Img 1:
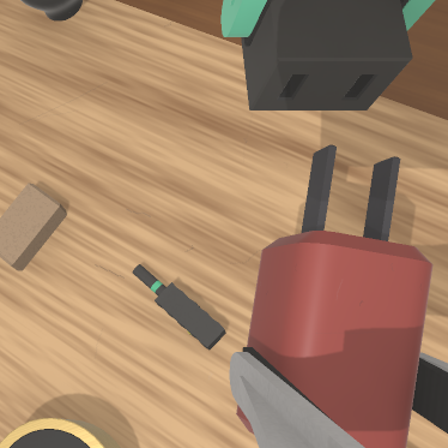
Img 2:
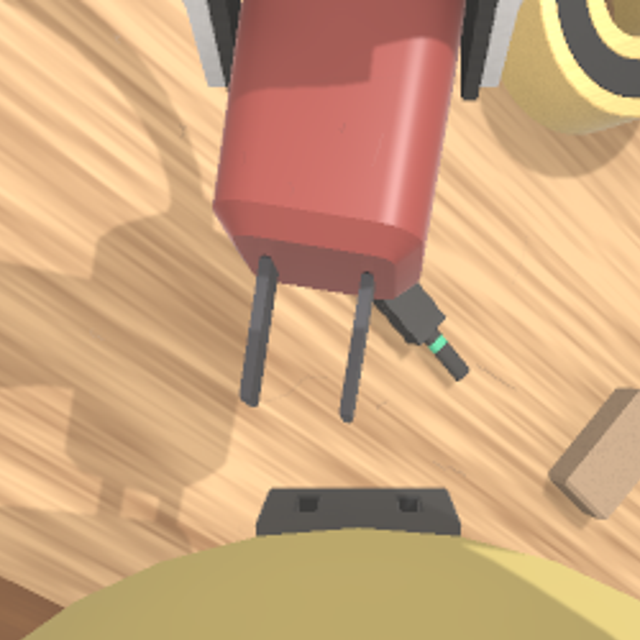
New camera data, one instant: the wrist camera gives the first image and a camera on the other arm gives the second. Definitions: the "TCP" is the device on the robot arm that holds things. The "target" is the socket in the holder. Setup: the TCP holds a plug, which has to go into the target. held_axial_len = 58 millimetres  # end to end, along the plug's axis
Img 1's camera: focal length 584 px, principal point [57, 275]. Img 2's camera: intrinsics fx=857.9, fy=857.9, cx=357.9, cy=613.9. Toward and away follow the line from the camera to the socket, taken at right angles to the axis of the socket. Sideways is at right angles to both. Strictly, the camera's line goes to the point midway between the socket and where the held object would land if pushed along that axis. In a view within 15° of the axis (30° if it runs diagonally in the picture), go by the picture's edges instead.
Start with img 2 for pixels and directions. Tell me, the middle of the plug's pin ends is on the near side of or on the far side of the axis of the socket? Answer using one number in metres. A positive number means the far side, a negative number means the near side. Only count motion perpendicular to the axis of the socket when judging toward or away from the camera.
0.0078
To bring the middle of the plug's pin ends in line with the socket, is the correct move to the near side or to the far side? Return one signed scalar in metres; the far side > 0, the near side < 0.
-0.0078
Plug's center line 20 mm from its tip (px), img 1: [340, 254]
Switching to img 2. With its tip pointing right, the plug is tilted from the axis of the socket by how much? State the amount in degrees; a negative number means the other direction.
-10.2
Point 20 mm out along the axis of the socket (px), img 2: [358, 334]
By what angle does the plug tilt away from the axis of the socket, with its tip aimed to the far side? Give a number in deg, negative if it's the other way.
-15.3
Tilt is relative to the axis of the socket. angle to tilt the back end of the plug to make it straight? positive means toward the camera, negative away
+15.3°
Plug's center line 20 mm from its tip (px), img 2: [322, 252]
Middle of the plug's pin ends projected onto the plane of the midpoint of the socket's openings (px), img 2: [299, 488]
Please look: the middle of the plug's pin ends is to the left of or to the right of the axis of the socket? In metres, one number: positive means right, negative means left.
-0.0076
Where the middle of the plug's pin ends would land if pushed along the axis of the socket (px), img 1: [348, 110]
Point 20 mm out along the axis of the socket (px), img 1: [341, 183]
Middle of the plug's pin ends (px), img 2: [296, 412]
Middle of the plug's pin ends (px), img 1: [356, 154]
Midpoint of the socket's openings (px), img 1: [325, 87]
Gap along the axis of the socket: 0.0100 m
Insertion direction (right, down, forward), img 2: [0.00, 0.92, 0.38]
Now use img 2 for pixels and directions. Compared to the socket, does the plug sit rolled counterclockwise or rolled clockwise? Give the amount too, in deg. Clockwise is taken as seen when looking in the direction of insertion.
Clockwise, 4.1°
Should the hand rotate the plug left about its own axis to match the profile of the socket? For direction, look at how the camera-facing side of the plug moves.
No
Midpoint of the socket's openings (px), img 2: [358, 503]
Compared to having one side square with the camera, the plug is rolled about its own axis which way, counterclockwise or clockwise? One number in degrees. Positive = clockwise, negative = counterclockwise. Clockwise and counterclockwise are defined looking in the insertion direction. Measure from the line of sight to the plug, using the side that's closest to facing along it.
7.8
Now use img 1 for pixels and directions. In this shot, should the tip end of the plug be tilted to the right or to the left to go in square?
It should be tilted to the left.
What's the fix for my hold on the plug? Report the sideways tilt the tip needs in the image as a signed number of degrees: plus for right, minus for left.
-16.0°
